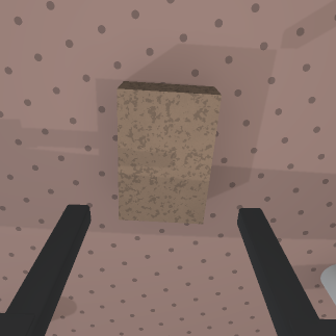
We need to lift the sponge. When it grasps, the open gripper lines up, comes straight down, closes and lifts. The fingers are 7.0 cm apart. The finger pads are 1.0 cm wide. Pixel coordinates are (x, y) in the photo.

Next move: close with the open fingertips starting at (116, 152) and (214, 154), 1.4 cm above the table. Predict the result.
It's held firmly, and lifts cleanly.
